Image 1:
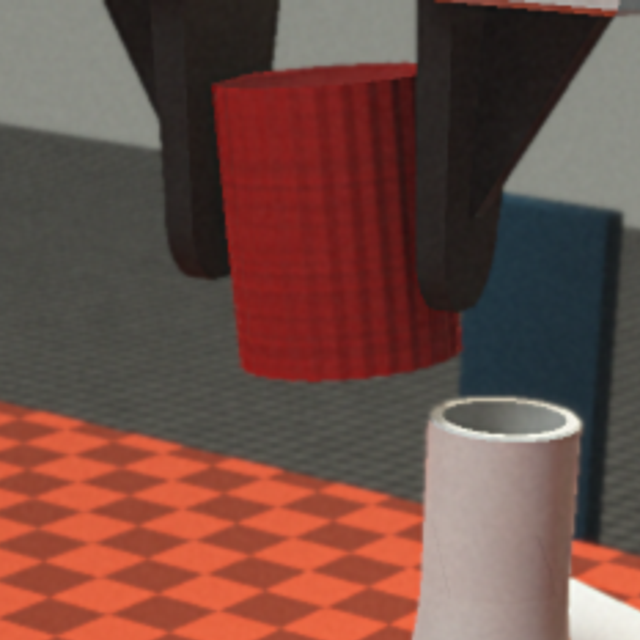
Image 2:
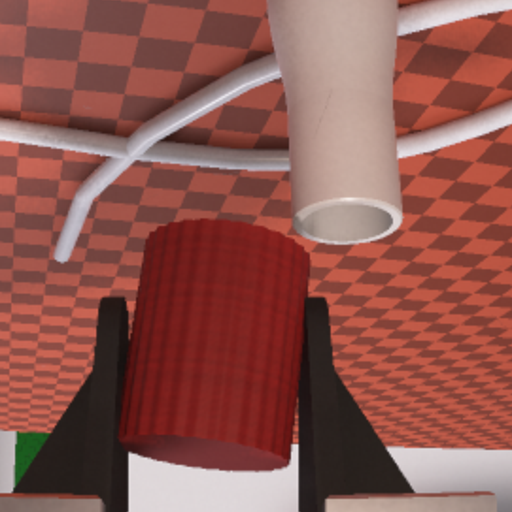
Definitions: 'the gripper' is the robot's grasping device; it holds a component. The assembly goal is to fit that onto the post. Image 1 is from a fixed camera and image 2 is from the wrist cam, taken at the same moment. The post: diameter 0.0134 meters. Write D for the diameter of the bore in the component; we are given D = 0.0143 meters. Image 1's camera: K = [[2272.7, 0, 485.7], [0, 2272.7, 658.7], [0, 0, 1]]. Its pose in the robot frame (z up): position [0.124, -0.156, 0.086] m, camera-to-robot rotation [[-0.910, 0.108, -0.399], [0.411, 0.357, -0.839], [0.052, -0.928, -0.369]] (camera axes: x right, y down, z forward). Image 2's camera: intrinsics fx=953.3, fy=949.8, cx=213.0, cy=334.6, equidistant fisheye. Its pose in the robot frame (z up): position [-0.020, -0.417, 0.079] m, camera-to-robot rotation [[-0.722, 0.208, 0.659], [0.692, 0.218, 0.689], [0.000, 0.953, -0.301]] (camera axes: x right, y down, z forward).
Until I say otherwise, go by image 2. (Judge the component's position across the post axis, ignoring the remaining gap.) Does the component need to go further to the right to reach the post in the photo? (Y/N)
Y
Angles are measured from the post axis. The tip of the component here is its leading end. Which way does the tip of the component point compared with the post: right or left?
Right
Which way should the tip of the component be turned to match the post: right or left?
Left
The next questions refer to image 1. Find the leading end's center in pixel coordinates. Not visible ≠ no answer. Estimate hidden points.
[351, 356]
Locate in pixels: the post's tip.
[504, 417]
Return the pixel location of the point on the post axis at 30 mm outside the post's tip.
[524, 67]
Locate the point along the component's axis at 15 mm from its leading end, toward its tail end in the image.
[336, 185]
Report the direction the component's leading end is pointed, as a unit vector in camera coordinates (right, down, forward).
[0.07, 0.94, 0.33]
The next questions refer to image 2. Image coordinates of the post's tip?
[347, 223]
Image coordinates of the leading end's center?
[227, 253]
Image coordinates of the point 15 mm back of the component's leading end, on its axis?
[212, 374]
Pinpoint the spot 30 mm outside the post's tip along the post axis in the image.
[358, 471]
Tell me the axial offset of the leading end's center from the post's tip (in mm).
3.7
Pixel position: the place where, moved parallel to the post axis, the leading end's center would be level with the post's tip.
[227, 225]
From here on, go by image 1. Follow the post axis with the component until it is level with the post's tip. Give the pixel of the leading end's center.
[350, 396]
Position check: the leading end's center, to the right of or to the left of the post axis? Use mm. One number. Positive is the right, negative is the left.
-13.7
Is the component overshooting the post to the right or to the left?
left
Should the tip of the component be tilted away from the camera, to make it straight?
Yes
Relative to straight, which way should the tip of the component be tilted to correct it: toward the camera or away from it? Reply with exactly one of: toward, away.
away
